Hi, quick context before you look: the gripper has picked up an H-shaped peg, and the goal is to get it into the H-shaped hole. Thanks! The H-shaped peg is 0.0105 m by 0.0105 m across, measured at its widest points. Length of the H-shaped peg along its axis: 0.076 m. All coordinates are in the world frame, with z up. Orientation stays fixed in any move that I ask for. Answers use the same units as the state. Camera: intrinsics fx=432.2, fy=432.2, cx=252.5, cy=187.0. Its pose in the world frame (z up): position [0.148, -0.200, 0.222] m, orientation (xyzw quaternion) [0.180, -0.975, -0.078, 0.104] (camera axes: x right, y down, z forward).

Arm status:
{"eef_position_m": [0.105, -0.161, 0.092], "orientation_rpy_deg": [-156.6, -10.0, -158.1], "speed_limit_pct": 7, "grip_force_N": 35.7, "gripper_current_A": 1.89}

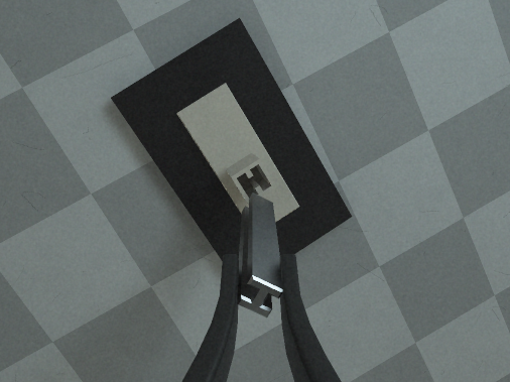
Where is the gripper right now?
[0.105, -0.161, 0.092]
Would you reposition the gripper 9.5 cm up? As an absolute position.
[0.105, -0.161, 0.187]
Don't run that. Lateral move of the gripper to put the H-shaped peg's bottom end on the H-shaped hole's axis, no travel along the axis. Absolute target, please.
[0.110, -0.171, 0.092]
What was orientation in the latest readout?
[-156.6, -10.0, -158.1]
